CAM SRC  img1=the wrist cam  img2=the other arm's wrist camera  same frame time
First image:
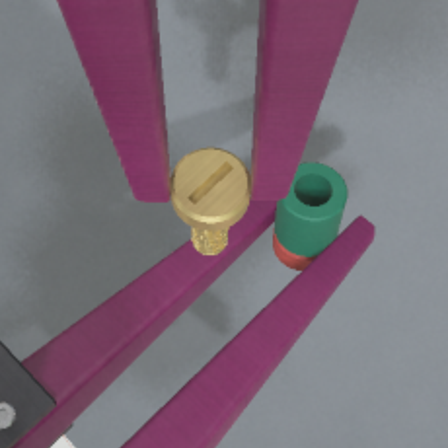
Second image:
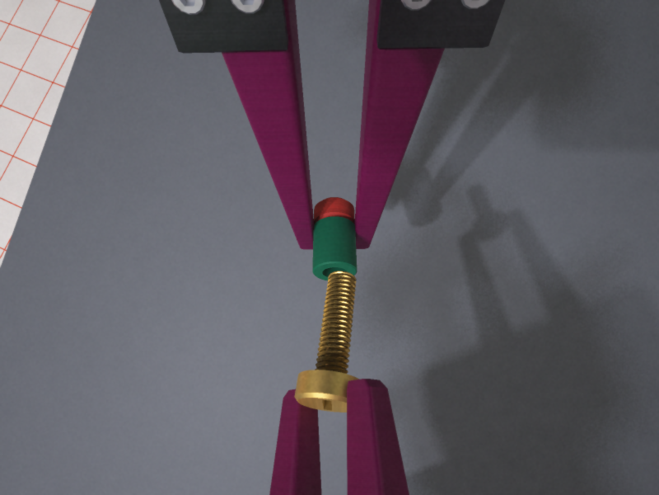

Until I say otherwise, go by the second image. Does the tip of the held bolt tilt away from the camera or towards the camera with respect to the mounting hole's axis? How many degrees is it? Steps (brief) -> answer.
If it were straight, the held bolt would be seen about 66° from end-on
It's seen about 60° from end-on
Its rear end leans 66 - 60 = 6° towards the camera, so its tip points away from the camera
=> Away, 6°
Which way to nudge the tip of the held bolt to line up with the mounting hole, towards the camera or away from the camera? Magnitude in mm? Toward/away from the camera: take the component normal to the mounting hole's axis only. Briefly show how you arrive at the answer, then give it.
The second image: tip at (342, 277), mounting hole at (334, 272)
The first image: tip at (209, 239), mounting hole at (313, 189)
Let g be the gap along the axis, d the offset away from the second image's camera, and s the offset to the right in the second image
s ≈ 1.8 mm
In the second image it looks 1.1 mm out along the axis: 0.91 g + 0.42 d = 1.1
In the first image it looks -15.3 mm across the axis (right is positive): 0.52 d - 0.85 s = -15.3
Solving: g = 13.4 mm, d = -26.5 mm
=> Away, 26.5 mm
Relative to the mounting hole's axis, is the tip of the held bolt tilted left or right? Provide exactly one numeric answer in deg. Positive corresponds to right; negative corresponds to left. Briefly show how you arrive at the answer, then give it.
Tip at (342, 277)
20 mm back along its center line: (330, 376)
If it were straight, that would be at (344, 379)
The difference has a component of 13.7 px left
At about 5.61 px/mm, that's 13.7 / 5.61 = 2.4 mm
Its rear end leans asin(2.4 / 20) = 7° that way, so its tip points right
=> 7
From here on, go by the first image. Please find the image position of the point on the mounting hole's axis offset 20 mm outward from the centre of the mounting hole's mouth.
(324, 129)
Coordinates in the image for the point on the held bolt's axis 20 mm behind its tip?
(210, 195)
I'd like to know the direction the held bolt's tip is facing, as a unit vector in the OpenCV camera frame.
[0.01, 0.37, 0.93]
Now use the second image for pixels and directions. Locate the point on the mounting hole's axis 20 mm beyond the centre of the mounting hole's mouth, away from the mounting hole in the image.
(335, 341)
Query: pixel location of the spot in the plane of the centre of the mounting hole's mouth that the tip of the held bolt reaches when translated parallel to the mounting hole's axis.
(341, 223)
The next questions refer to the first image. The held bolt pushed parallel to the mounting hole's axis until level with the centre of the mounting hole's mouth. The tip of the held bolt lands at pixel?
(210, 274)
